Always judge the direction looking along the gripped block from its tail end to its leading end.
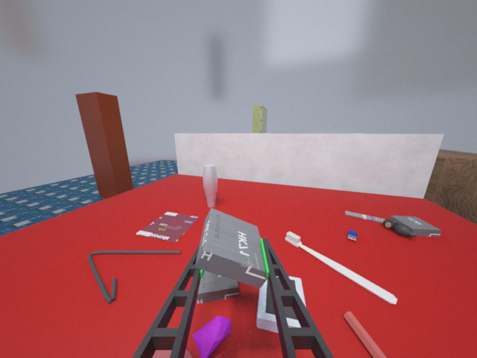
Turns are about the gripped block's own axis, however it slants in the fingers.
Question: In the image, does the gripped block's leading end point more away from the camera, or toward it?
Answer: away
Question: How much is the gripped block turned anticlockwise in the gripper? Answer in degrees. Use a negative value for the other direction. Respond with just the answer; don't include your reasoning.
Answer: -27
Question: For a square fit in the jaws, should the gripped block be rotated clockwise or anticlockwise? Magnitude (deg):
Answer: anticlockwise, 27°
